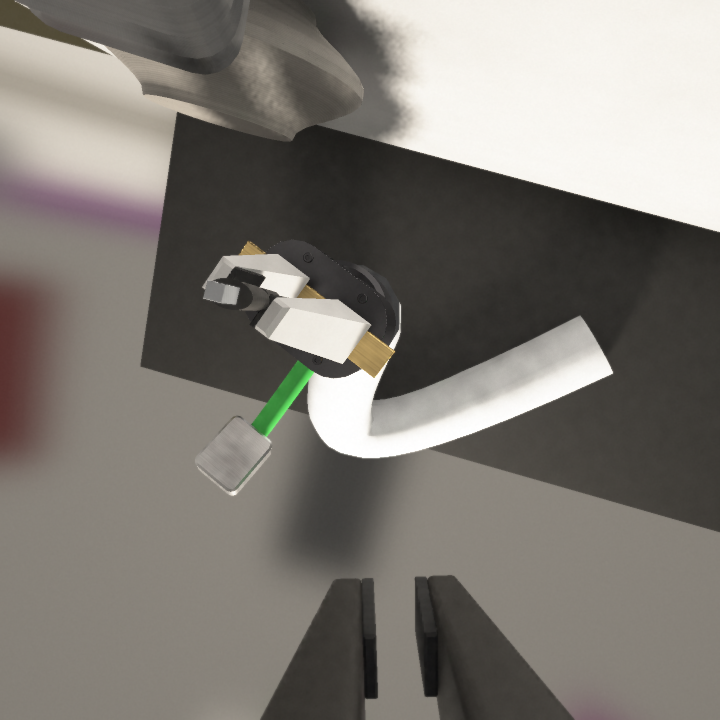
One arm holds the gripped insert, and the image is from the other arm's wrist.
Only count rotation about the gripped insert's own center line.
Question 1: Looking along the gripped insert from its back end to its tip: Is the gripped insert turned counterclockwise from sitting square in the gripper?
No
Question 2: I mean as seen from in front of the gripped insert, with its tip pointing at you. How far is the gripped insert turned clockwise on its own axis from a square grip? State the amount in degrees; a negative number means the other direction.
-22
